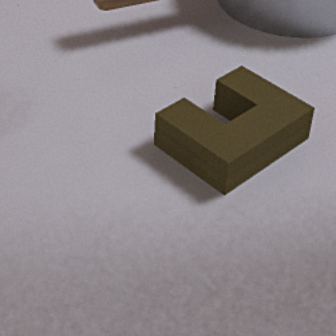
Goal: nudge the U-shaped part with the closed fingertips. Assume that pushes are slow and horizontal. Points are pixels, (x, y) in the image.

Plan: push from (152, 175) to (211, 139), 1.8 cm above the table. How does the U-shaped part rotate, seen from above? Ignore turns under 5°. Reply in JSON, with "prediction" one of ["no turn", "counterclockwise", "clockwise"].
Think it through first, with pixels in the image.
In the image, it goes mostly right.
The center of mass is at (237, 128). Projected to the push's height, it's at (238, 123).
The push's line passes through the center of mass.
Pushing right, through the center of mass, slides it with almost no turn.
Answer: {"prediction": "no turn"}
